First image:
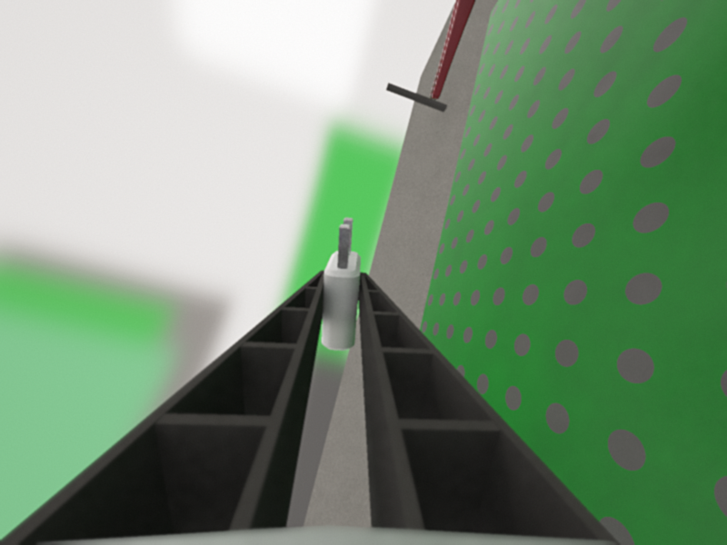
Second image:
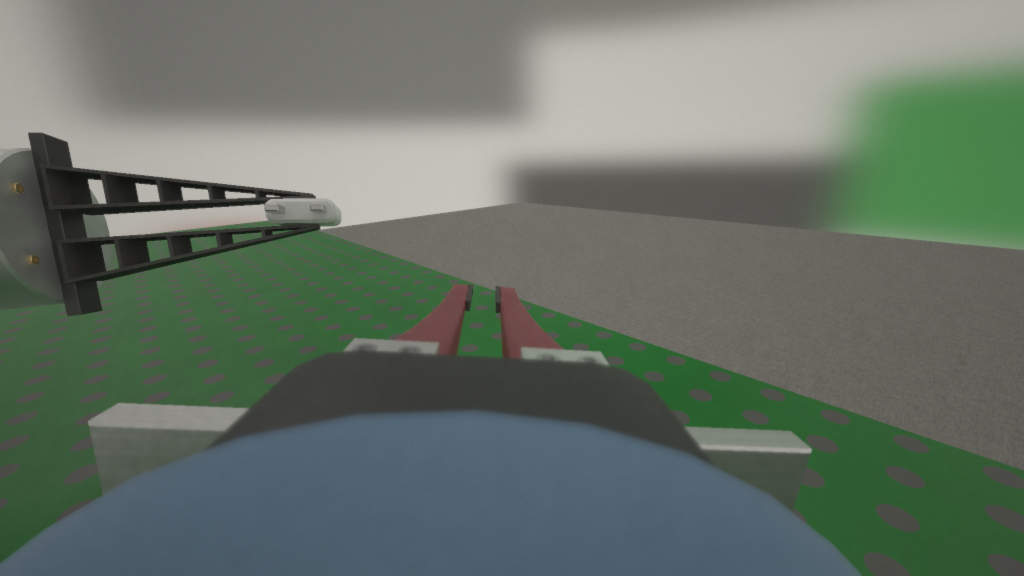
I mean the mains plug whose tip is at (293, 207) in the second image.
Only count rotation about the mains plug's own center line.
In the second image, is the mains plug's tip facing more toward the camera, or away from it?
toward
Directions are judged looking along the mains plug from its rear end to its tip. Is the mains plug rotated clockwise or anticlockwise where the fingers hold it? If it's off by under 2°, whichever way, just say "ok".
anticlockwise
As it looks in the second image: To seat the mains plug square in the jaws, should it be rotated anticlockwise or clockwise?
anticlockwise
